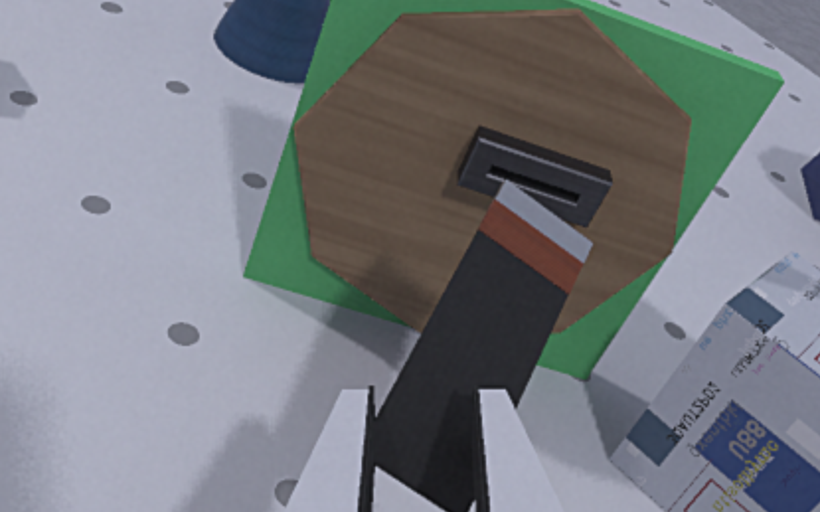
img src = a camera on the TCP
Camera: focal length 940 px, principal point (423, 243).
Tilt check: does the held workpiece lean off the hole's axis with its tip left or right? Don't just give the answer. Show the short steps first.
Tip at (548, 213)
30 mm back along its center line: (467, 375)
If it were straight, that would be at (563, 348)
The difference has a component of 101.5 px left
At about 7.61 px/mm, that's 101.5 / 7.61 = 13.3 mm
Its back end leans asin(13.3 / 30) = 26° that way, so its tip points right
Answer: Right

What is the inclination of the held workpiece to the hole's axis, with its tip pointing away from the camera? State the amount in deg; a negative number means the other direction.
-16

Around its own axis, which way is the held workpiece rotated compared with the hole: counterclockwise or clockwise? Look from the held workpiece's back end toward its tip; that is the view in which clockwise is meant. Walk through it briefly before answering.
Across its tip, its midline runs from (504, 181) to (590, 244)
Matched to the hole, that would run from (500, 185) to (596, 240)
So it's rolled about 12° clockwise
Answer: Clockwise

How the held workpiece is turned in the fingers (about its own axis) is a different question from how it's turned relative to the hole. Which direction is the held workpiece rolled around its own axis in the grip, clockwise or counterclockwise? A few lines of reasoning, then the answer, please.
Across its tip, its midline runs from (504, 181) to (590, 244)
Square in the fingers, that would run from (497, 193) to (600, 233)
So it's rolled about 27° clockwise
Answer: Clockwise

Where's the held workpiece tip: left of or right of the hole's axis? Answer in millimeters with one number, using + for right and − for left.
1.7

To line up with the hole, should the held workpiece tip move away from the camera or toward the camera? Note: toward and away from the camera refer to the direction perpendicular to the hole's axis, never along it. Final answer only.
Away

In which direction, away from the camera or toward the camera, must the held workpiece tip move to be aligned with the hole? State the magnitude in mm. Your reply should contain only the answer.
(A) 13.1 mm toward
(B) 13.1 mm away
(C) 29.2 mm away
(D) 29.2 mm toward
B
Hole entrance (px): (534, 185)
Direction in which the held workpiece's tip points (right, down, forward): [0.43, -0.75, 0.49]
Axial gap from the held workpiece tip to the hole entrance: 27.8 mm
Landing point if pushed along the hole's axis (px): (537, 122)
